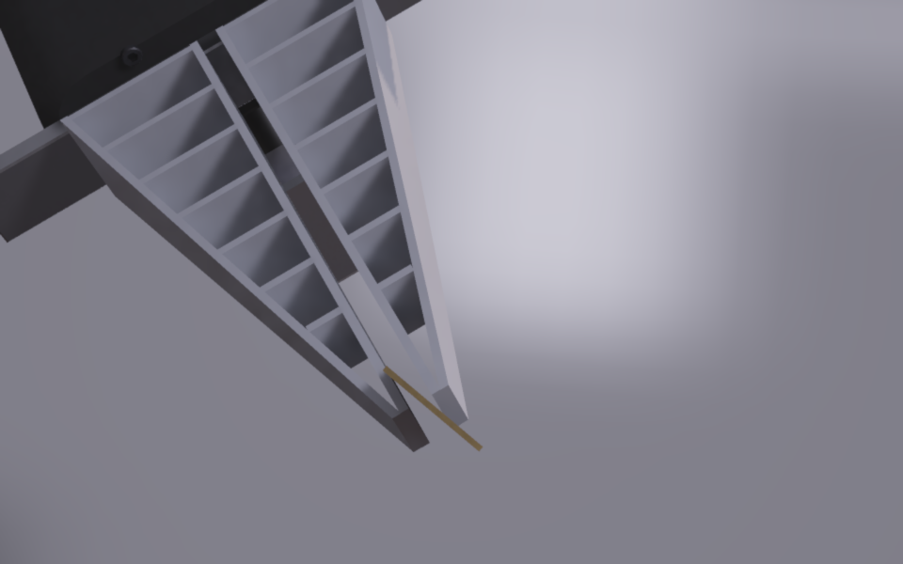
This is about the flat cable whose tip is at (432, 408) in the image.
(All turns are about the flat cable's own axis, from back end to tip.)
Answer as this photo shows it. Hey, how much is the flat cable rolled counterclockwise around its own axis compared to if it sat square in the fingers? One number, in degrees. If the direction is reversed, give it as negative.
19
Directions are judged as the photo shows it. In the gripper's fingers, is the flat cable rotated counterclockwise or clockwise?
Counterclockwise
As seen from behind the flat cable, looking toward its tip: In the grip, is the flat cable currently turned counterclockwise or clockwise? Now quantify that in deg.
Clockwise, 19 degrees
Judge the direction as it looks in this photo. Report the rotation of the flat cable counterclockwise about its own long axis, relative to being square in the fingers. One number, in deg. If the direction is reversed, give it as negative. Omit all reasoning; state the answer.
19
